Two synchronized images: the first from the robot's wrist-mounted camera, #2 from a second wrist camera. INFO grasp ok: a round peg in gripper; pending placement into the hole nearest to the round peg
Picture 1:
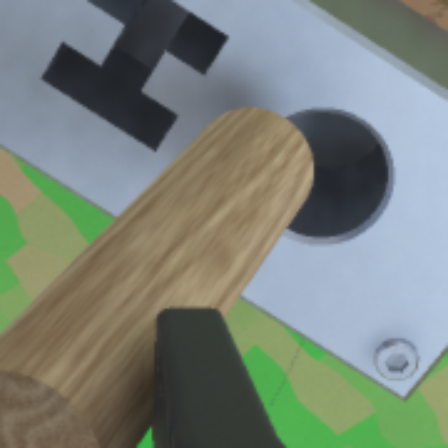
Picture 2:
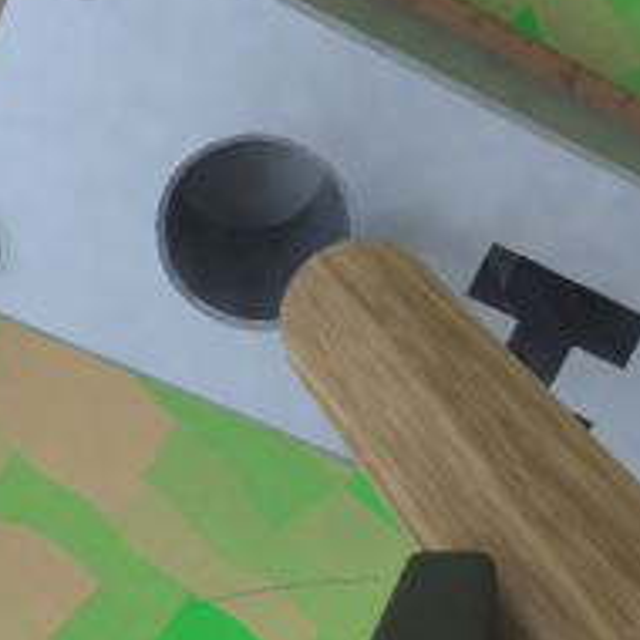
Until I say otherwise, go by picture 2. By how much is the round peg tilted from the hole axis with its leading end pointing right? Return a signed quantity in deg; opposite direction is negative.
-9

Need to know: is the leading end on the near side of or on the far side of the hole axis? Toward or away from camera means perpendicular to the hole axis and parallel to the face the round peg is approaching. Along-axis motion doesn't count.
Far side

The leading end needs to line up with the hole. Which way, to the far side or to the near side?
Near side
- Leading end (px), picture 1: (252, 168)
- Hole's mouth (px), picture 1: (320, 178)
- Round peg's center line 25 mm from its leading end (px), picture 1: (196, 235)
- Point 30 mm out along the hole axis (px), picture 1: (308, 259)
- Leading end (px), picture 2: (362, 321)
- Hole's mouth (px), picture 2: (259, 234)
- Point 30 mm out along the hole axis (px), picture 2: (275, 340)
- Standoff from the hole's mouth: 1.28 cm
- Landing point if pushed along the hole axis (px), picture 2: (350, 278)
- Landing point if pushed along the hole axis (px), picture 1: (261, 138)

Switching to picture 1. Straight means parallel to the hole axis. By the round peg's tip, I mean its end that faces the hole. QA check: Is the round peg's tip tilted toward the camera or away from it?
The tip is tilted 2° toward the camera.

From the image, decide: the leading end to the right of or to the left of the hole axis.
Left
